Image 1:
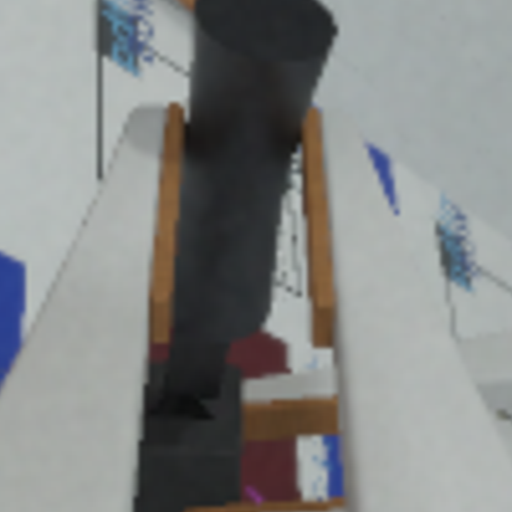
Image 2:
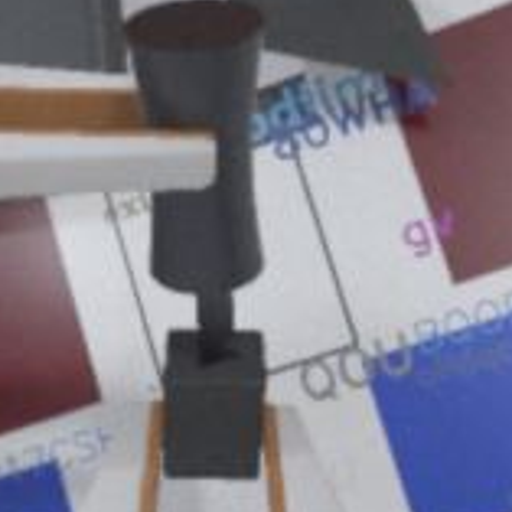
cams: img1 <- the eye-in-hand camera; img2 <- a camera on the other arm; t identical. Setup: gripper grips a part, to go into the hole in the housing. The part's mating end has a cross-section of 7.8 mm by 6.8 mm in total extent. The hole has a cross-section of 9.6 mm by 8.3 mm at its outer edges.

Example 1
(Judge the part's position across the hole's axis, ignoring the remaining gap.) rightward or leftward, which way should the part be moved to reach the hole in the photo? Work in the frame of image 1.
leftward
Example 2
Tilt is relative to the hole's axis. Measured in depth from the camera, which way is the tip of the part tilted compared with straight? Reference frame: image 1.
Away from the camera
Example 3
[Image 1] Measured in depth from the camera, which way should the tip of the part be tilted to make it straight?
Toward the camera
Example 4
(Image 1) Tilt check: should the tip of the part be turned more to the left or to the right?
right
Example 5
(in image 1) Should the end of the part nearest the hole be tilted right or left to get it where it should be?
right
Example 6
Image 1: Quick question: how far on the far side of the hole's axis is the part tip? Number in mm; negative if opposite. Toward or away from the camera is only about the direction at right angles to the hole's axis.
-1.1
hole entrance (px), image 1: (179, 404)
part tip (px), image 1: (189, 385)
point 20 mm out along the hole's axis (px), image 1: (182, 286)
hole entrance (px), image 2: (215, 353)
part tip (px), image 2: (210, 338)
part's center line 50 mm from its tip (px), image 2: (197, 81)
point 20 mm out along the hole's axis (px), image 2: (218, 259)
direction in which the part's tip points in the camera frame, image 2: [0.06, 0.69, 0.72]
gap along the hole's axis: 4.2 mm
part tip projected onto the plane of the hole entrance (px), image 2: (209, 357)
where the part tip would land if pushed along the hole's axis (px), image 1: (189, 409)
